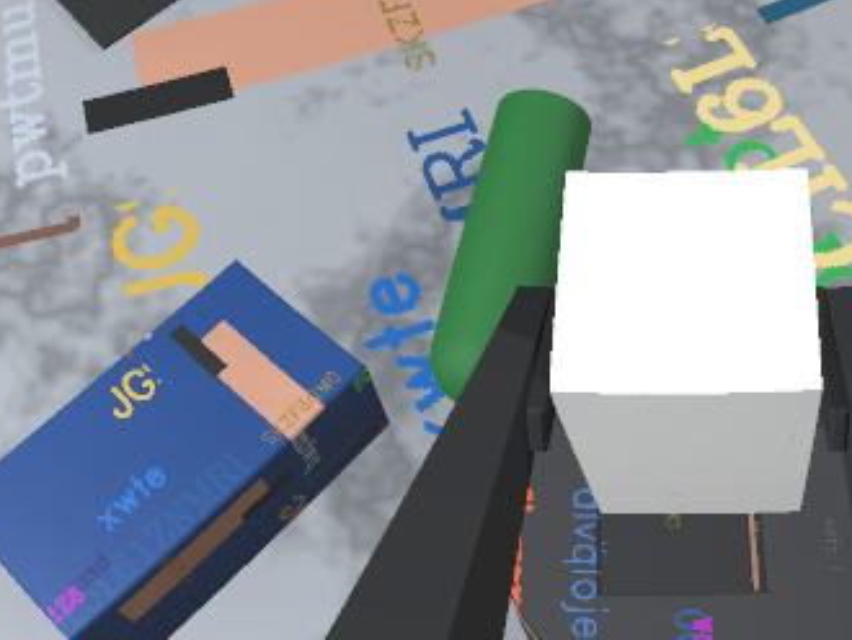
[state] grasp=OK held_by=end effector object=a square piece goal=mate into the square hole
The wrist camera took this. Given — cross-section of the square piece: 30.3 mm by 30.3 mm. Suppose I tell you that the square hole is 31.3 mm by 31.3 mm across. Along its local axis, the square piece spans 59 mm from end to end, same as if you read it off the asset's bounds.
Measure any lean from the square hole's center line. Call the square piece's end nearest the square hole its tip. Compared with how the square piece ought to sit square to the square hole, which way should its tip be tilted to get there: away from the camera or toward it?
Toward it
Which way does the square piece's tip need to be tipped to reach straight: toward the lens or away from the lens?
Toward the lens, by 4°.
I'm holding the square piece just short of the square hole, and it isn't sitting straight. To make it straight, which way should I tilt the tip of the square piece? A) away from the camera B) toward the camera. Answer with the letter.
B
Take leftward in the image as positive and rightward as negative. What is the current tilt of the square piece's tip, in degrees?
-5°
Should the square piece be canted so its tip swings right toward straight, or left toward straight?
Left
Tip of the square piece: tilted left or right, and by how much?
Right by 5°
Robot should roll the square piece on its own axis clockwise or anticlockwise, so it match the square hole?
anticlockwise
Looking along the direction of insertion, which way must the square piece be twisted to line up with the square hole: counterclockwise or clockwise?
counterclockwise
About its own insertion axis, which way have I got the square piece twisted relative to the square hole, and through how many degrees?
Clockwise, through 2 degrees.
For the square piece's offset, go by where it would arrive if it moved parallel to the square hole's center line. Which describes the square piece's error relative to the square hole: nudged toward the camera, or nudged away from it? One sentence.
It's nudged away from the camera.
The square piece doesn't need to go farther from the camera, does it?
No, it doesn't.
